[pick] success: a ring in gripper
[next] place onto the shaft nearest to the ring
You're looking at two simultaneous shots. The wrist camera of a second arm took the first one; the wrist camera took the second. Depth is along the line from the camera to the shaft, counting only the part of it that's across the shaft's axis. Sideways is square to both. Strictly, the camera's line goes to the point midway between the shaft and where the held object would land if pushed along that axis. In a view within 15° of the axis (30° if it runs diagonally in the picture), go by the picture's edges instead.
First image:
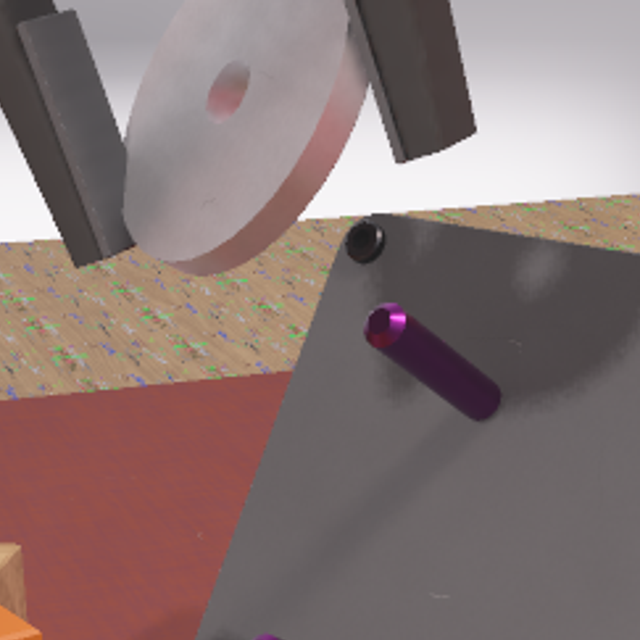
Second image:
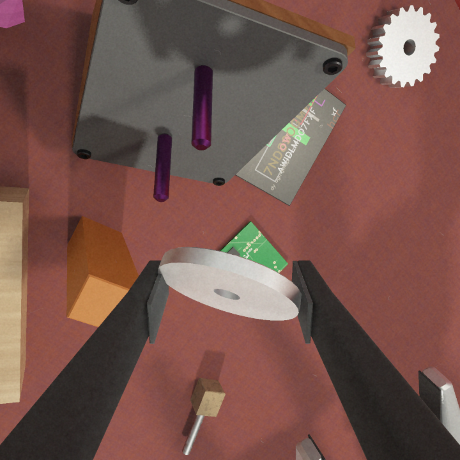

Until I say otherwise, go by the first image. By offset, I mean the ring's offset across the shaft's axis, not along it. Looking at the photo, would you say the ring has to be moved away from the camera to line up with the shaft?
Yes
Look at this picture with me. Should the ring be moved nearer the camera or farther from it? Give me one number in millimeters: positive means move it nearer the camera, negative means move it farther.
-3 mm
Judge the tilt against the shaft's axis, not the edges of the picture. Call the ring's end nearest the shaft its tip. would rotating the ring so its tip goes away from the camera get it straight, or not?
yes
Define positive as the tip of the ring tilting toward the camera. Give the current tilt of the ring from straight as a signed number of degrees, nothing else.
14.8
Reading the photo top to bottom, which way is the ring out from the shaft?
Toward the top
